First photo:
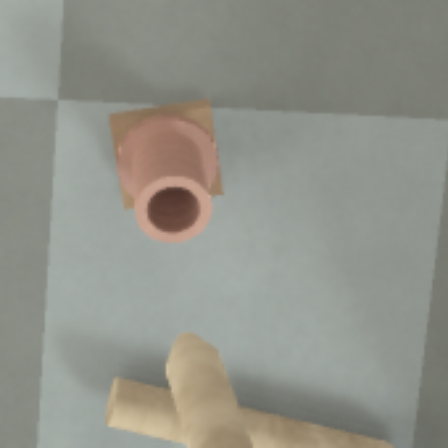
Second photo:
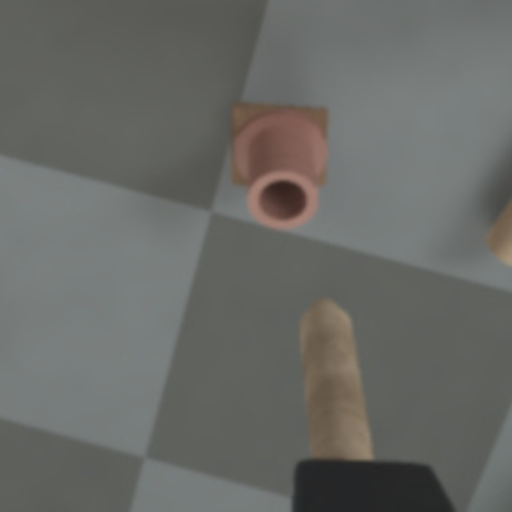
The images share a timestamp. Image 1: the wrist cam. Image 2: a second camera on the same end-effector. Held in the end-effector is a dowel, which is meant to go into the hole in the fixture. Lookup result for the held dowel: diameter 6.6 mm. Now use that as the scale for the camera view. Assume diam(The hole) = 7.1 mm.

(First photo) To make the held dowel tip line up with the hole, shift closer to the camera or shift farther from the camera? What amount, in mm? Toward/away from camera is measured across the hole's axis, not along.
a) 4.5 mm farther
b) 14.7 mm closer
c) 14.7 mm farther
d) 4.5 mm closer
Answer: d

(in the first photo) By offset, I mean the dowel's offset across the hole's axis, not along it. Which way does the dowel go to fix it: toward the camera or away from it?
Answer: Toward the camera, 4.5 mm.
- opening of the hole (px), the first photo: (173, 209)
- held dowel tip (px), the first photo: (185, 342)
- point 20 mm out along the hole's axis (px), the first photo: (186, 311)
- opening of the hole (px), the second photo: (282, 200)
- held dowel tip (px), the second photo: (322, 308)
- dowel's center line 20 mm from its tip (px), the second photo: (337, 421)
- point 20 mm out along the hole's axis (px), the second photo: (288, 304)
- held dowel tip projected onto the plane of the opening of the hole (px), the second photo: (313, 204)
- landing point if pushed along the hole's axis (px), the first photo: (173, 239)
